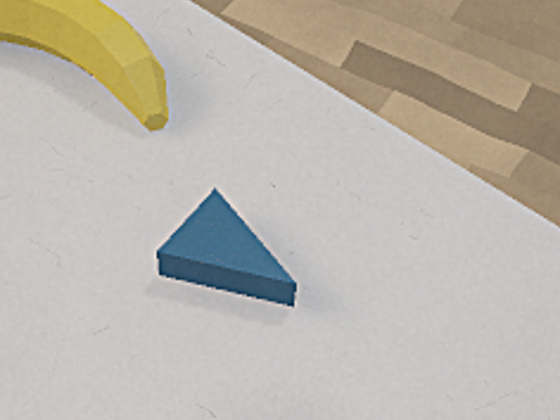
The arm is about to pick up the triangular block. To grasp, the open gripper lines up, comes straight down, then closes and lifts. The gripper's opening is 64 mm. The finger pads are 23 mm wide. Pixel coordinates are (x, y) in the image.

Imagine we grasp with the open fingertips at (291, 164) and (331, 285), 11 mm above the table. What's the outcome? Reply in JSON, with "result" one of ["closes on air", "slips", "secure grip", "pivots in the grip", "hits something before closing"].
{"result": "closes on air"}
